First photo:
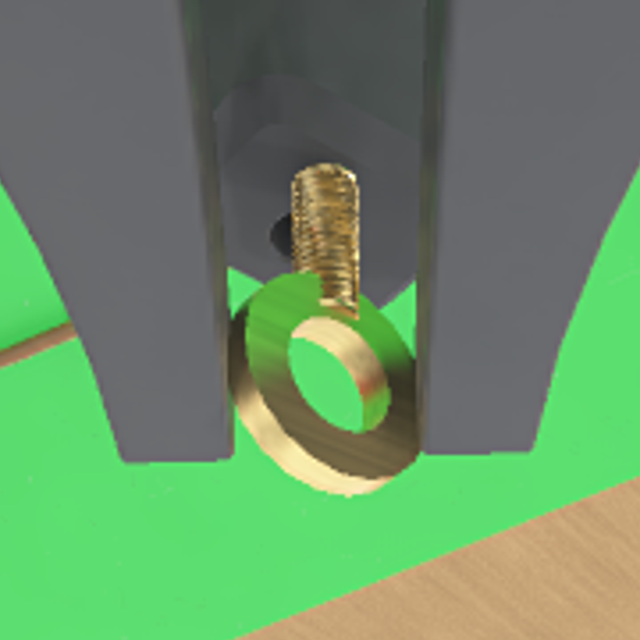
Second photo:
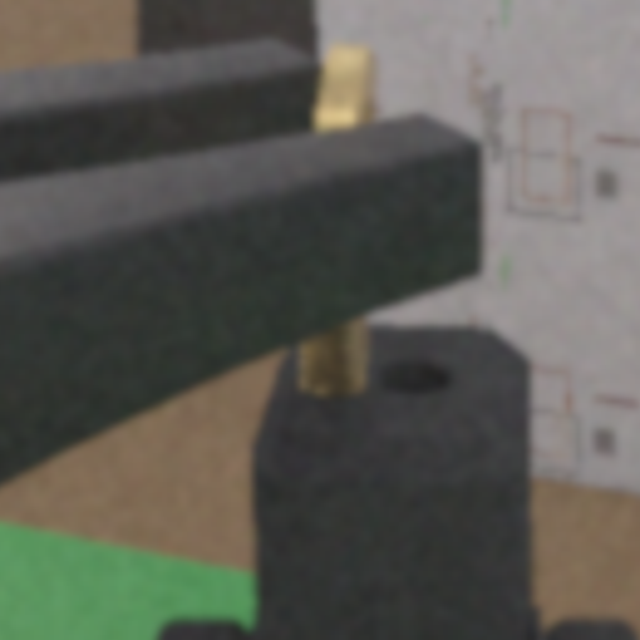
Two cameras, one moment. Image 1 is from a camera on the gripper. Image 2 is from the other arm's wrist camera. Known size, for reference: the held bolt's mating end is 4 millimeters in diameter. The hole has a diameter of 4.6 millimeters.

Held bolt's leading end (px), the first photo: [324, 183]
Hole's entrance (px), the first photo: [306, 238]
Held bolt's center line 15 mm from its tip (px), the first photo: [326, 388]
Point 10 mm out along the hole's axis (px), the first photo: [308, 361]
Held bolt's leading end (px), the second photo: [331, 385]
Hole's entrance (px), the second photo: [414, 376]
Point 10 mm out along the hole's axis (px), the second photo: [411, 223]
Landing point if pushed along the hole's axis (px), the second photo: [331, 390]
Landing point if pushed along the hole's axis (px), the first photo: [324, 180]
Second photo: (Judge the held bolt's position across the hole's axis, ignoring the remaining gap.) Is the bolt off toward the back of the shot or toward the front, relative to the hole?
Toward the front
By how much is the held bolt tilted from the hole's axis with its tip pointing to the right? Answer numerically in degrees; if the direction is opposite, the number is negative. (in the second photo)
-4
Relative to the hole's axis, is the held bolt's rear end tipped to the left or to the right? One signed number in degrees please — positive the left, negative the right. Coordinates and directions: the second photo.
-4
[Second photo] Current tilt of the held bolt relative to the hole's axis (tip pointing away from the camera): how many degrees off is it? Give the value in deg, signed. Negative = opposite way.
-2
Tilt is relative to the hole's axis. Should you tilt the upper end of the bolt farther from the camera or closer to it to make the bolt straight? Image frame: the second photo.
closer
